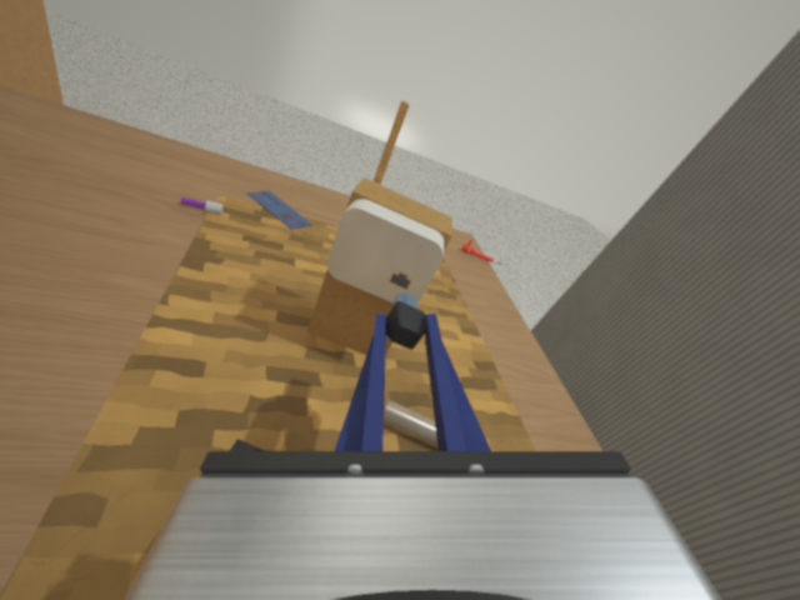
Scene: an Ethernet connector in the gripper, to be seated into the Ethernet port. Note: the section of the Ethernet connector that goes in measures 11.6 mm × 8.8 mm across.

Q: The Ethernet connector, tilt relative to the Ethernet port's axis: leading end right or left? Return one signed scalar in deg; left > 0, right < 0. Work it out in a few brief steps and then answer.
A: Leading end at (404, 300)
30 mm back along its center line: (406, 334)
If it were straight, that would be at (396, 335)
The difference has a component of 8.8 px right
At about 2.08 px/mm, that's 8.8 / 2.08 = 4.2 mm
Its tail end leans asin(4.2 / 30) = 8° that way, so its leading end points left
Answer: 8
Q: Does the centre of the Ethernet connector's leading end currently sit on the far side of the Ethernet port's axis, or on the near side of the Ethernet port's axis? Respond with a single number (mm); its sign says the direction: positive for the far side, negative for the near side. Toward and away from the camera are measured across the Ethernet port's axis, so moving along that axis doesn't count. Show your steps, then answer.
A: Leading end at (404, 300), Ethernet port at (400, 281)
Gap along the axis ≈ 27.0 mm
Pushed straight in, it lands at (410, 275)
Its miss has a component of 7.5 px to the near side
Scale that way ≈ 1.36 px/mm
Offset = 7.5 / 1.36 = 5.5 mm
Answer: -5.5
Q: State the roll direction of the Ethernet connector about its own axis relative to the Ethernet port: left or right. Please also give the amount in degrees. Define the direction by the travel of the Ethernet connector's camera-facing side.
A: 7° right
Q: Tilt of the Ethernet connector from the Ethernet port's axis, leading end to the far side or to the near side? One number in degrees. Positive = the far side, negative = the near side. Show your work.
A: Leading end at (404, 300)
30 mm back along its center line: (406, 334)
If it were straight, that would be at (396, 335)
The difference has a component of 3.1 px to the near side
At about 1.57 px/mm, that's 3.1 / 1.57 = 2.0 mm
Its tail end leans asin(2.0 / 30) = 4° that way, so its leading end points to the far side
Answer: 4
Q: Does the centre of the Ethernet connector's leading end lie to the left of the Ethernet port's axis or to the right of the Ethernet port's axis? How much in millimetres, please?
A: 5.2 mm right
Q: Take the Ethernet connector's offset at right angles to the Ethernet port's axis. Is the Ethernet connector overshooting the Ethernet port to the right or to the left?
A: right
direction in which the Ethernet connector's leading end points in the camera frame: [0.00, -0.54, 0.84]
